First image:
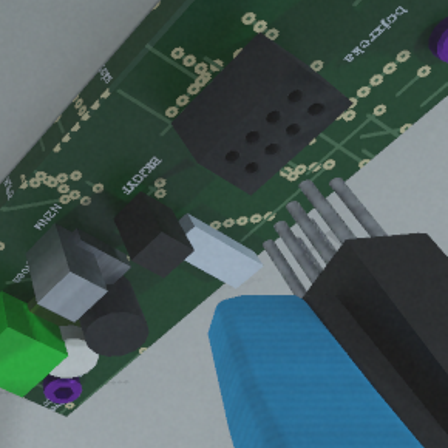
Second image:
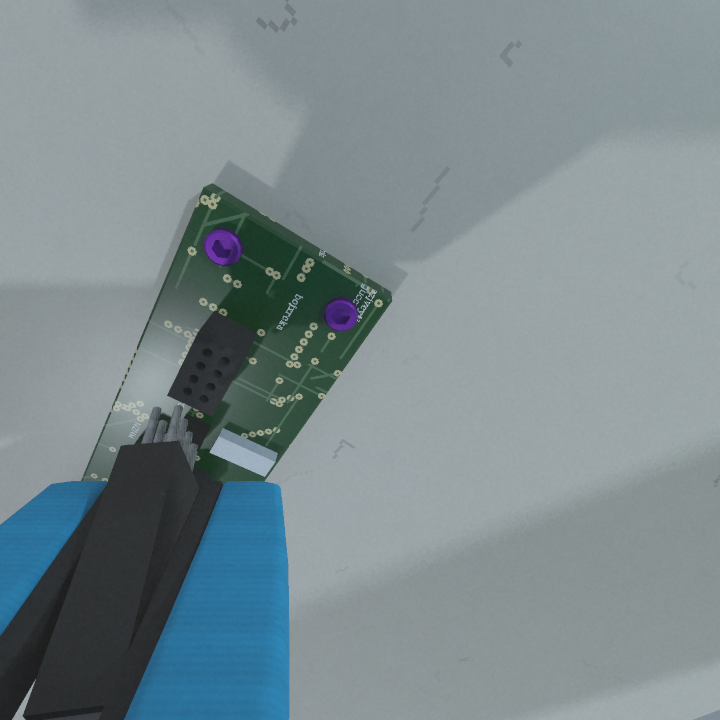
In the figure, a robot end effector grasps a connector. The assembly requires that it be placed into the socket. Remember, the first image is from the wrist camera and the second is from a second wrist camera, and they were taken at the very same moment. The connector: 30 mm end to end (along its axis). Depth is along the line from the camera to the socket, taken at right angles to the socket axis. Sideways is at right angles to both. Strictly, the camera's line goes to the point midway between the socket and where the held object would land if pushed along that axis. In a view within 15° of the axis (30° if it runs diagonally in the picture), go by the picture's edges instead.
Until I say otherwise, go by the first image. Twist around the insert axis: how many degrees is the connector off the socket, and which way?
32°, counterclockwise
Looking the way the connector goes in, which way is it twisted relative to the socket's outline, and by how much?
Counterclockwise, 32°
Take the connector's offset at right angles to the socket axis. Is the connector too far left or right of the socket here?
left
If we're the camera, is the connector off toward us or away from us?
away from us
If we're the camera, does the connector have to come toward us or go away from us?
toward us
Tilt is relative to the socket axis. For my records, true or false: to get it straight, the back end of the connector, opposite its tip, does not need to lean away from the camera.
True
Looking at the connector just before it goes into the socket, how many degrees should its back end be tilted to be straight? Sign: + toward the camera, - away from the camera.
+14°
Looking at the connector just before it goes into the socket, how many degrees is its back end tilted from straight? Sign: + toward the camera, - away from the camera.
-14°
